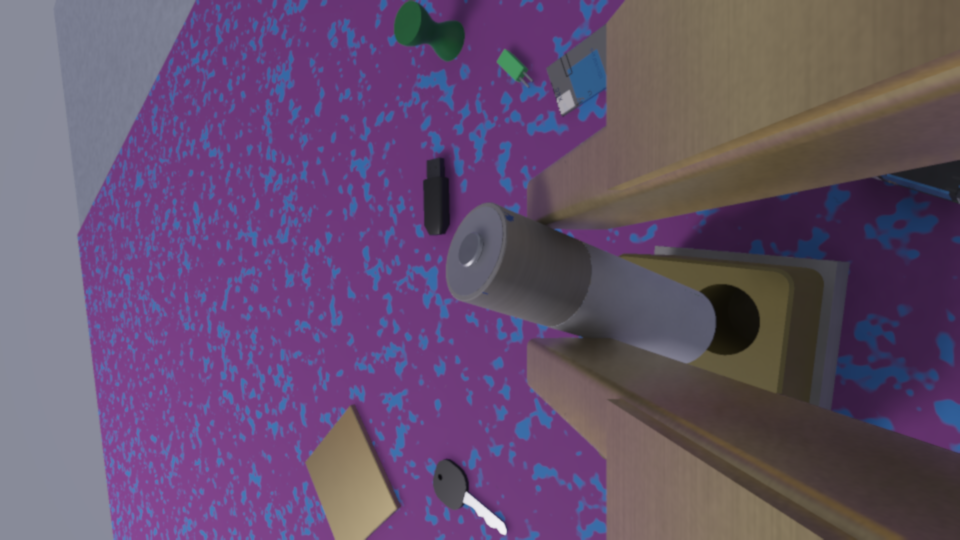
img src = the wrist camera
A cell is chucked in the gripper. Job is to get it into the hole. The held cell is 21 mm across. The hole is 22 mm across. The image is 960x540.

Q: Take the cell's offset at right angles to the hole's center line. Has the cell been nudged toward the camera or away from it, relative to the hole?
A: Away from it
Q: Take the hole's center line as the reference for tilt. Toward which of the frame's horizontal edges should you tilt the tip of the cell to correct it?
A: Toward the top edge
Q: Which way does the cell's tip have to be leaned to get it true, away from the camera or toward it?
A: Away
